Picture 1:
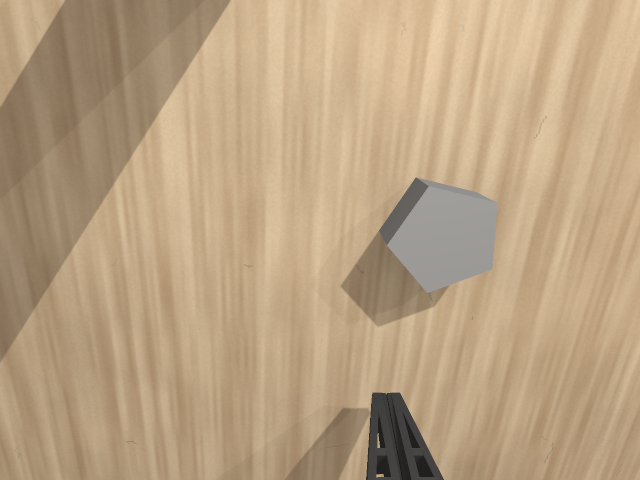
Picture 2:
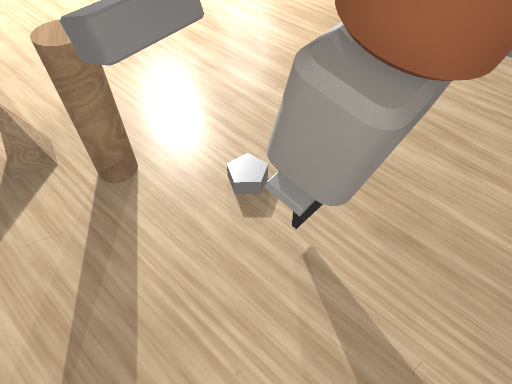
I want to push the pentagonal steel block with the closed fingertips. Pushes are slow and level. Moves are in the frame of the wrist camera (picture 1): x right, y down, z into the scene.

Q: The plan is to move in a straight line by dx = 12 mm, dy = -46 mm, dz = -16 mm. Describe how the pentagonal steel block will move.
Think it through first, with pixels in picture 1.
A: The push goes from (385, 396) to (430, 269).
In picture 1, it goes mostly up.
The center of mass is at (438, 233). Projected to the push's height, it's at (442, 236).
The push's line passes through the center of mass.
Pushing up, through the center of mass, slides it with almost no turn.
Answer: It slides along with almost no turn.
